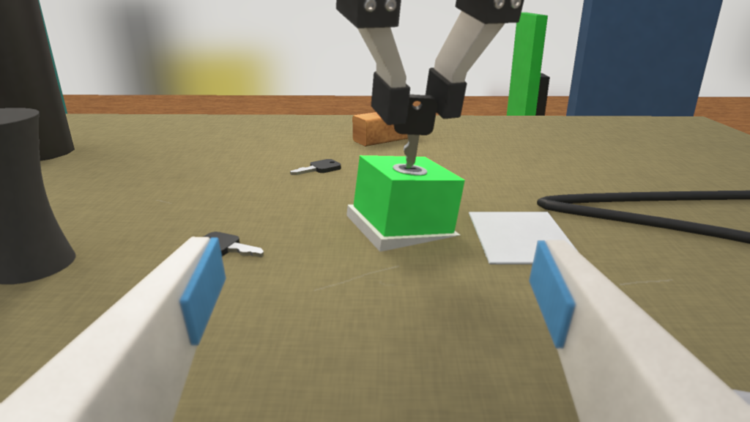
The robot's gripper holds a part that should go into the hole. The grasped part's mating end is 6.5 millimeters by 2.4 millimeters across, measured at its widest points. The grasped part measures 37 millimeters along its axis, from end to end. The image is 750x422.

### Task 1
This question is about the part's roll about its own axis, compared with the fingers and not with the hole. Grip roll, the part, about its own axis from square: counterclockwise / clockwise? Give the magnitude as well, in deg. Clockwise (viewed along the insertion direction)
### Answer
Unclear from this view: somewhere between 32 deg clockwise and 4 deg counterclockwise. A closer look or another angle would help.
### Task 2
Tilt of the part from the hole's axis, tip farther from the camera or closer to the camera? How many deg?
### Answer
farther, 16 deg
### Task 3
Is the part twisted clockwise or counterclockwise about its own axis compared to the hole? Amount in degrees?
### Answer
Unclear from this view: probably between 47 deg clockwise and 11 deg clockwise. I'd look again from closer, or from another side.
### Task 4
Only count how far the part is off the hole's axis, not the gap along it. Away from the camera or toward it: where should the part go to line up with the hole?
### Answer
Away from it
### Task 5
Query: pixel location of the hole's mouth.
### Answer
(410, 168)
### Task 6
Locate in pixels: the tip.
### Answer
(407, 166)
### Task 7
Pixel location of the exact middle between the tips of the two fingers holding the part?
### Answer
(415, 111)
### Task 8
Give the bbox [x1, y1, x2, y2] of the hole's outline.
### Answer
[403, 167, 417, 169]
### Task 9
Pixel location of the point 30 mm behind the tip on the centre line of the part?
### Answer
(415, 111)
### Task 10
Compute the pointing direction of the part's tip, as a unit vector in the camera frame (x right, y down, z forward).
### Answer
[-0.08, 0.80, 0.59]
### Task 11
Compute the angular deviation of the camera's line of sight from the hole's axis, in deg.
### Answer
75 deg
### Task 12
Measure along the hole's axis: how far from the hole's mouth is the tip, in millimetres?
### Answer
3.4 mm
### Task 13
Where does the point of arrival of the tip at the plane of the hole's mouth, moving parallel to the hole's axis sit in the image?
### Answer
(406, 173)
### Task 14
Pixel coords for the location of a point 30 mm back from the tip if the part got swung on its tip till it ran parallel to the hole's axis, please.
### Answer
(417, 106)
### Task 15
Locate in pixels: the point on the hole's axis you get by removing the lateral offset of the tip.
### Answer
(411, 162)
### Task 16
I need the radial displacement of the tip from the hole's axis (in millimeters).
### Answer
10.7 mm
